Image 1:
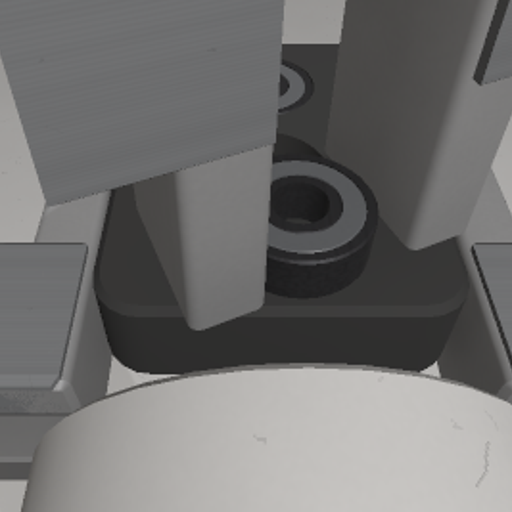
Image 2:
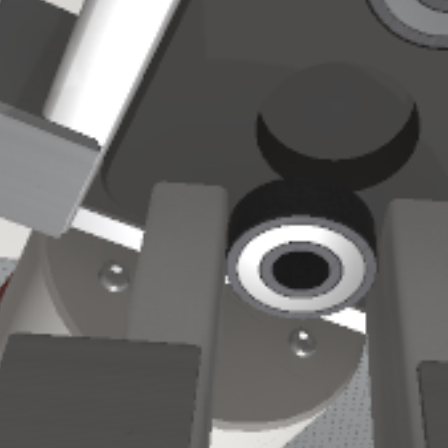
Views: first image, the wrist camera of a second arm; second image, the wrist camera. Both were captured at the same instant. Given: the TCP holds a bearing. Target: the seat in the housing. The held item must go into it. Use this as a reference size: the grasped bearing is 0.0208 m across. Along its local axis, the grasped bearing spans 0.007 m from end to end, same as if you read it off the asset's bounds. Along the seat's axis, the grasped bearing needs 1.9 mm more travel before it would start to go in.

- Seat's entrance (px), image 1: (265, 171)
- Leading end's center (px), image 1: (296, 238)
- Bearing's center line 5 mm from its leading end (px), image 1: (299, 214)
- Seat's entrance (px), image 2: (337, 132)
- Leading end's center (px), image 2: (301, 232)
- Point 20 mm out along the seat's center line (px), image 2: (341, 242)
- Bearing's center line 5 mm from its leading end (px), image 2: (300, 258)
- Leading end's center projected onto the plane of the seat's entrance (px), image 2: (301, 223)
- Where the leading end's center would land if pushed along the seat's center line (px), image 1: (295, 247)

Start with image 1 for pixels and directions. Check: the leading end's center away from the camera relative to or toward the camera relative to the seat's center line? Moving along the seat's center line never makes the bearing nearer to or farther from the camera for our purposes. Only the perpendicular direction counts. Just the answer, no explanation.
Toward

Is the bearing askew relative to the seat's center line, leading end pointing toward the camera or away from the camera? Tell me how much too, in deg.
0°

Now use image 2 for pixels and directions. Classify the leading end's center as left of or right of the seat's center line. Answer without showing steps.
Left

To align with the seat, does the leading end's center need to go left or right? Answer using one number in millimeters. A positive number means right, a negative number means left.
5.0
